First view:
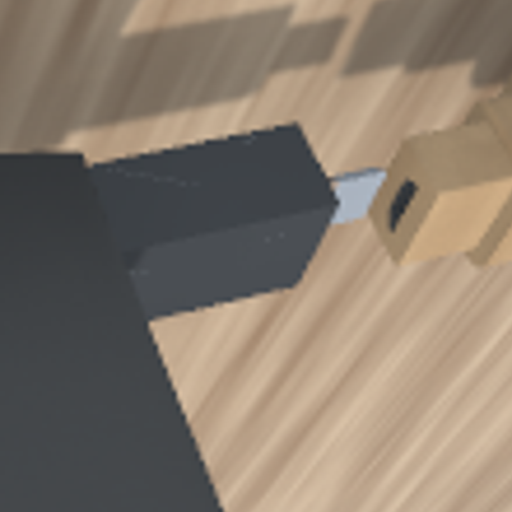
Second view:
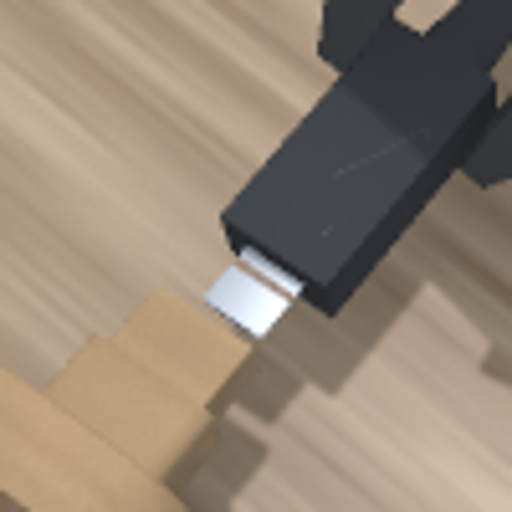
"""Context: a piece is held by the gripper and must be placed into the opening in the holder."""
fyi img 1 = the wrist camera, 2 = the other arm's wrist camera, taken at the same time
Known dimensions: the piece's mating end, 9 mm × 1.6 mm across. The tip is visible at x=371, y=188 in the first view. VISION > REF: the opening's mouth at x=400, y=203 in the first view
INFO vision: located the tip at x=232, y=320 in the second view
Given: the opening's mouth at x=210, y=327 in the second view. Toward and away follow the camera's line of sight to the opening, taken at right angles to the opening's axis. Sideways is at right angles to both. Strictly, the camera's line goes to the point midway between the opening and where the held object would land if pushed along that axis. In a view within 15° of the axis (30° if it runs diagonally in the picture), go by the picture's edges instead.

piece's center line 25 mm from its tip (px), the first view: x=151, y=237
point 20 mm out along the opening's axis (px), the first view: x=226, y=242
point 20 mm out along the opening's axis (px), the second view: x=313, y=205
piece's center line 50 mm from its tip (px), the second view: x=477, y=30
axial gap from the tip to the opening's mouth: 2.7 mm
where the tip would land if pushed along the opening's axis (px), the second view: x=218, y=337
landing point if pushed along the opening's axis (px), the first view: x=394, y=183

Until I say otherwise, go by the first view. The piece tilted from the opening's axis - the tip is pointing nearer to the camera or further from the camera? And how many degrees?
0 deg

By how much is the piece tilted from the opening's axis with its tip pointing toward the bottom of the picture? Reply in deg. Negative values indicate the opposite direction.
0

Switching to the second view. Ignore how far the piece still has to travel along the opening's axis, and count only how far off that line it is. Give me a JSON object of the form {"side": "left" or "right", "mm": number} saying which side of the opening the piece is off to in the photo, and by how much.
{"side": "right", "mm": 1.5}

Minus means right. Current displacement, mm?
-1.5 mm
